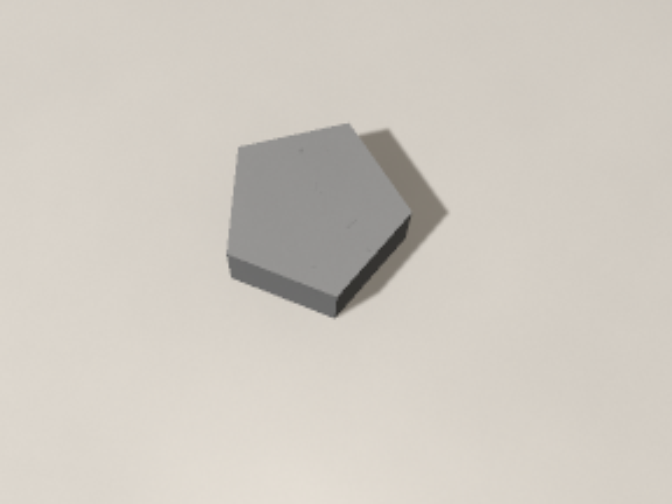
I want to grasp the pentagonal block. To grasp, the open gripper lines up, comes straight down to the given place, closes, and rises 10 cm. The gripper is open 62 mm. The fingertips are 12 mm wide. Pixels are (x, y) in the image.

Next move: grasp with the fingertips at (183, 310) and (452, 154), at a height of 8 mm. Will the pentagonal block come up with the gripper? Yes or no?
Yes
